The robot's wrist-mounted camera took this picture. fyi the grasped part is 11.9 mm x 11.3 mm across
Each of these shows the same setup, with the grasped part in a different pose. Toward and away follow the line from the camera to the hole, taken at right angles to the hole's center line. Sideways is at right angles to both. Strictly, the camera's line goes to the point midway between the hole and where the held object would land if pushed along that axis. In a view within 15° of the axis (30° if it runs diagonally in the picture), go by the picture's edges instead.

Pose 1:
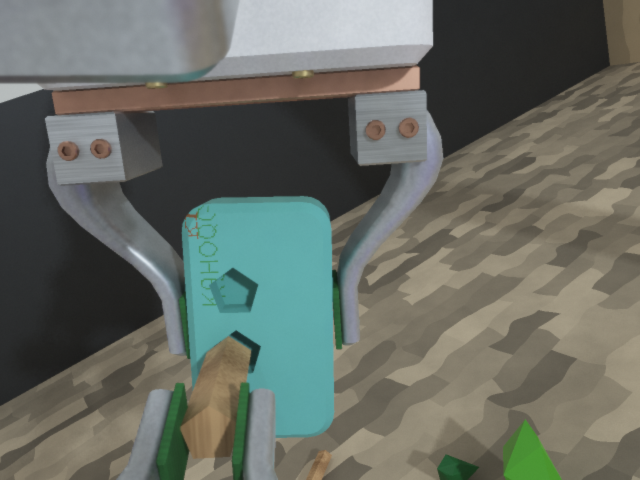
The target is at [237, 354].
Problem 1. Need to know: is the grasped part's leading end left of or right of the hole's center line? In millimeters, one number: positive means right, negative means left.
-1.6

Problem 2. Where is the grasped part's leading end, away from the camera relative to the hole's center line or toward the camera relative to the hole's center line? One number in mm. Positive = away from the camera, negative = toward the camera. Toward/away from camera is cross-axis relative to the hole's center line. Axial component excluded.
+1.0

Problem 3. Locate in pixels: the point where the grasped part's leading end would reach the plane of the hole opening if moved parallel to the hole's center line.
[230, 355]

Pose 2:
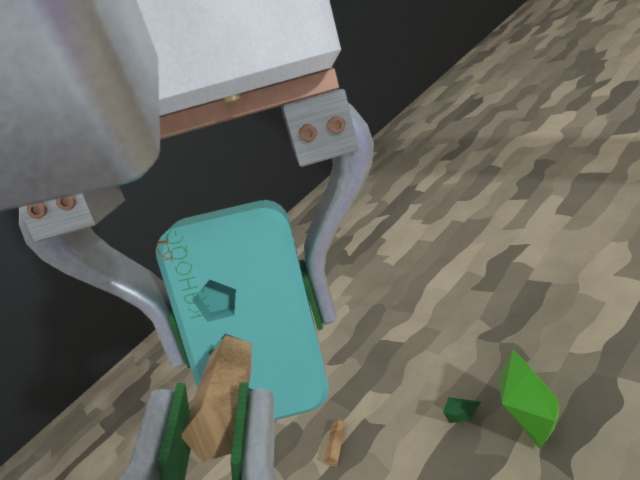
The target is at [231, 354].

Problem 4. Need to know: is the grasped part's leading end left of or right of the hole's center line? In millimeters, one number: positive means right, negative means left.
+0.6

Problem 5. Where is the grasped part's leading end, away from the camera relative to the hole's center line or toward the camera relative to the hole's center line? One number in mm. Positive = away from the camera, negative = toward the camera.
-7.4

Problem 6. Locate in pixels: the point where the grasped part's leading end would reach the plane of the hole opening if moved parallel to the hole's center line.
[237, 332]

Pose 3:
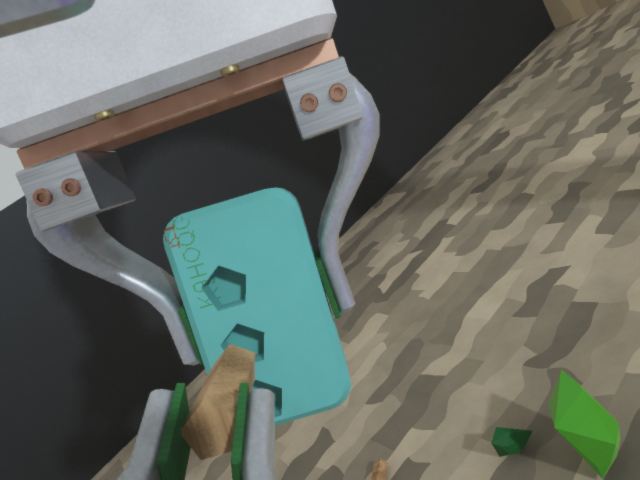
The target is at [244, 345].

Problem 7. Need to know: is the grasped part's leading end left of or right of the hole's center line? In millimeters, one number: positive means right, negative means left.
-0.1

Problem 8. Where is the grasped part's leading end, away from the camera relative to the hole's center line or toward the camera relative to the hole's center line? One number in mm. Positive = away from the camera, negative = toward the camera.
+2.9

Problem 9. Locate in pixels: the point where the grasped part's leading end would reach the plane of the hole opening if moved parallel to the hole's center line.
[240, 354]

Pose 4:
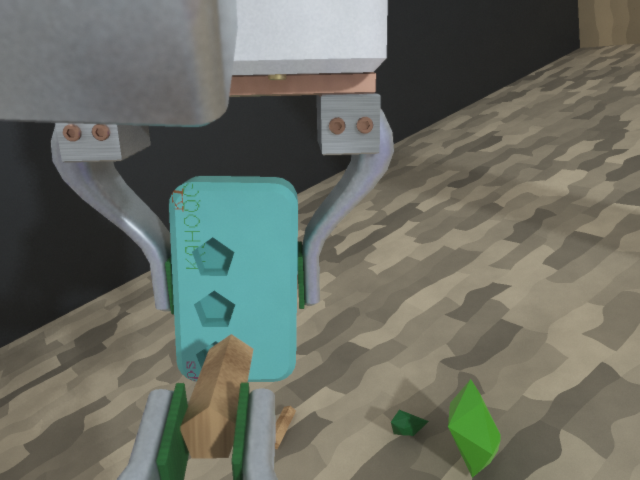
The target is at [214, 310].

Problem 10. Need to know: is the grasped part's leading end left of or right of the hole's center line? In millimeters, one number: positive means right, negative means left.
+8.7

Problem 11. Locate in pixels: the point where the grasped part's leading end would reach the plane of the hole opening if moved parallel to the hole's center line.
[241, 315]

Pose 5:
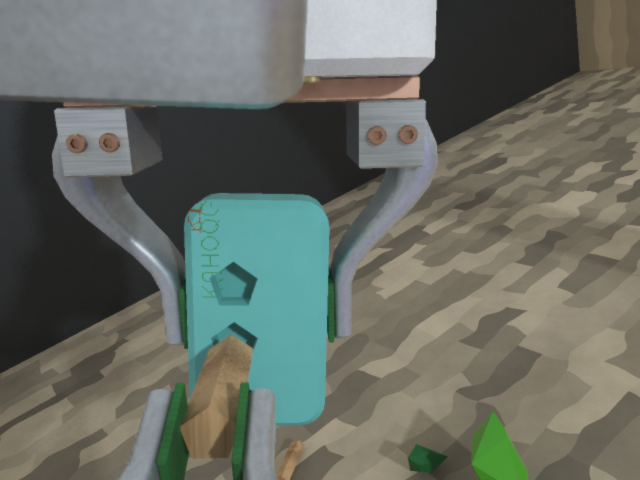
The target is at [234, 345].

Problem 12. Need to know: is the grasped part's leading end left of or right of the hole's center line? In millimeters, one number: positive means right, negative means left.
0.0

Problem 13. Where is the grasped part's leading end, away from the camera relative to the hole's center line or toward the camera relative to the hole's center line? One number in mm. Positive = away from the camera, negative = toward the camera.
0.0

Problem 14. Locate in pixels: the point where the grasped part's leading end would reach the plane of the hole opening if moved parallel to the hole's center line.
[234, 345]

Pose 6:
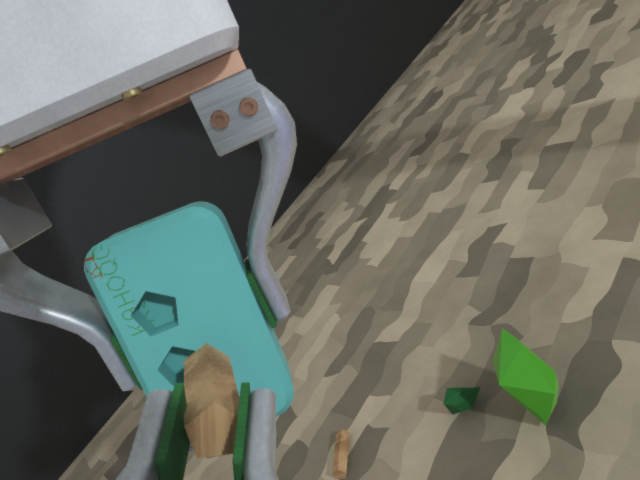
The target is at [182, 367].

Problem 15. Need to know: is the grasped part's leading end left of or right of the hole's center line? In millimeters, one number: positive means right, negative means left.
+6.4

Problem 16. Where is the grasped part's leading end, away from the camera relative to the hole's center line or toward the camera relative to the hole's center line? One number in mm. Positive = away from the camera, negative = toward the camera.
-6.0

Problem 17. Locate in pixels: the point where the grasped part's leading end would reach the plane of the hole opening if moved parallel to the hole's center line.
[209, 352]

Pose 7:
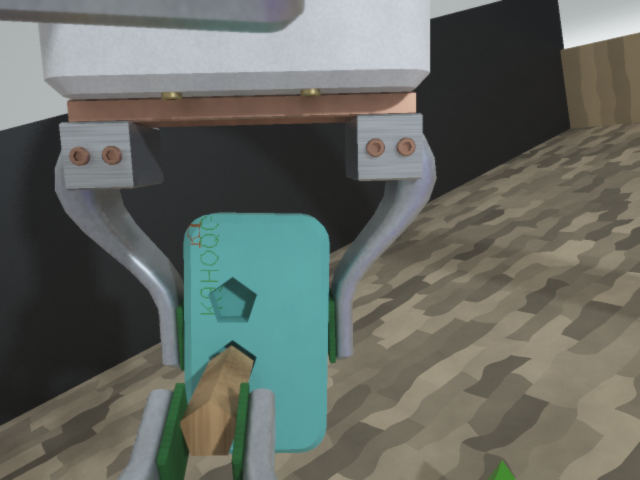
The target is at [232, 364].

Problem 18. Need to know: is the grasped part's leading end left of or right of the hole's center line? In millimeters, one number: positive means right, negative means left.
0.0

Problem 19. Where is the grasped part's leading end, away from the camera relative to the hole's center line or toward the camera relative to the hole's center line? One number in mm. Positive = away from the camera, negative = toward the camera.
+0.1

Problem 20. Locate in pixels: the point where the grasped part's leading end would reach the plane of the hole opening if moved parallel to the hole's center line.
[232, 365]

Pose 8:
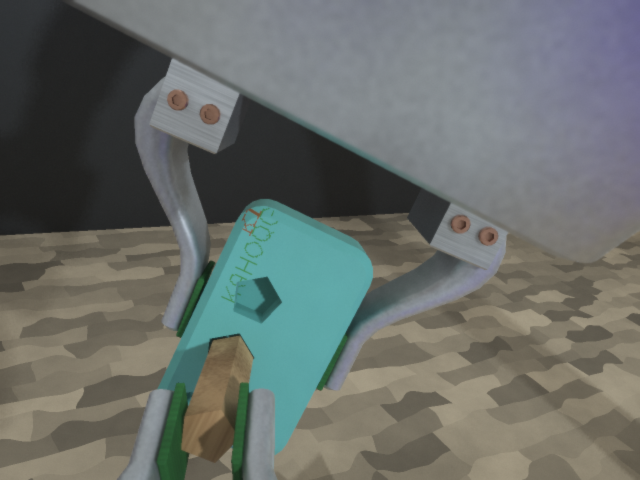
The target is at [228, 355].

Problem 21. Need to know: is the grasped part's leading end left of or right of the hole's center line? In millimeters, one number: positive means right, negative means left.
+0.4

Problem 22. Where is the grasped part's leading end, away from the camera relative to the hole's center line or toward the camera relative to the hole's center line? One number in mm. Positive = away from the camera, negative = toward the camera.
-0.2

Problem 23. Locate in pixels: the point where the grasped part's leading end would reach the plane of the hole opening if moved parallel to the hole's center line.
[230, 354]
